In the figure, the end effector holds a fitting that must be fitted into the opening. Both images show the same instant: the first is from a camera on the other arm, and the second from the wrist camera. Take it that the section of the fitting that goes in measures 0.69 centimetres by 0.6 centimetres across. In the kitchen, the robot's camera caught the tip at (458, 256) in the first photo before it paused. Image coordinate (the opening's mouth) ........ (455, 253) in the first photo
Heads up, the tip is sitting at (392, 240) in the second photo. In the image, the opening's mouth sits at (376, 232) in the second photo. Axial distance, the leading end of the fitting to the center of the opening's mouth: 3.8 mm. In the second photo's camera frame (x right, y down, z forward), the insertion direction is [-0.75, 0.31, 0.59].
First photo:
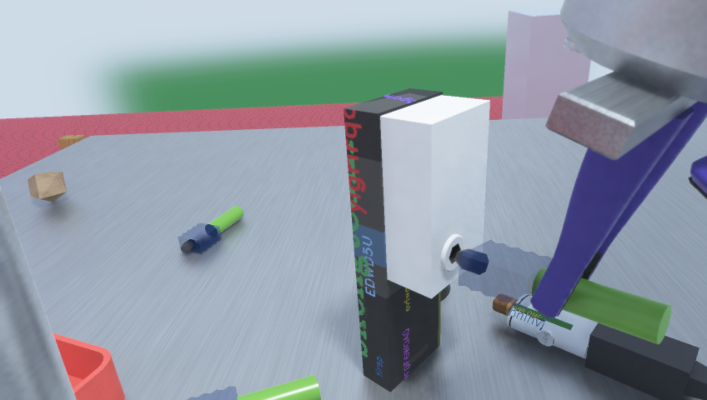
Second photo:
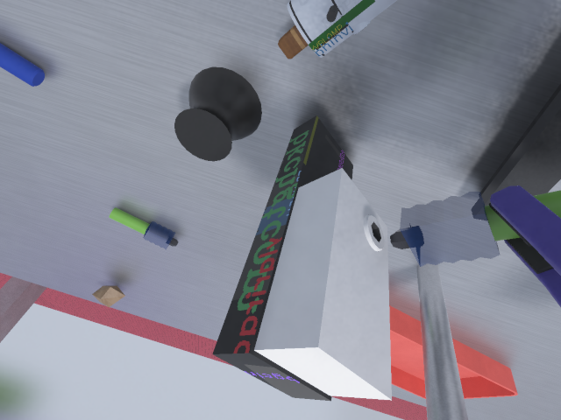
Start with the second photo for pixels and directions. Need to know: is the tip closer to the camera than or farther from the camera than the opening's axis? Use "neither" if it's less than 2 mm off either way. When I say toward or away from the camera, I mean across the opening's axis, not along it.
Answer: neither
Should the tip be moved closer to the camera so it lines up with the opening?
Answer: yes
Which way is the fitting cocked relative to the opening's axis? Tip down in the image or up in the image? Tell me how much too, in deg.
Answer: up, 4°
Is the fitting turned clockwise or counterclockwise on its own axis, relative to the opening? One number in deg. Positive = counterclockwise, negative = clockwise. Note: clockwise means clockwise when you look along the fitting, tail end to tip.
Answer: -7
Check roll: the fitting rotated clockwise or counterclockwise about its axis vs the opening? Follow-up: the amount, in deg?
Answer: clockwise, 7°
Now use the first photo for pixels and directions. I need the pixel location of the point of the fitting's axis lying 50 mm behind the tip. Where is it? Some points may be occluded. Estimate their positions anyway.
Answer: (626, 311)
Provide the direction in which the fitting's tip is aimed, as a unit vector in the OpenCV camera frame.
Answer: [-0.69, -0.20, 0.70]
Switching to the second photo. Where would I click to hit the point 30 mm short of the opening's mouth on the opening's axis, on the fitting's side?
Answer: (475, 203)
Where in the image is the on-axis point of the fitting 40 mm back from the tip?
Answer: (547, 213)
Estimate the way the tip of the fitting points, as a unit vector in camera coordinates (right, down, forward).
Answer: [-0.76, 0.24, 0.60]
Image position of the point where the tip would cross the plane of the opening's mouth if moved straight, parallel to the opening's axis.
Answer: (381, 243)
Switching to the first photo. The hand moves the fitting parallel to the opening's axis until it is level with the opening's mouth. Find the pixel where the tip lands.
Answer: (448, 252)
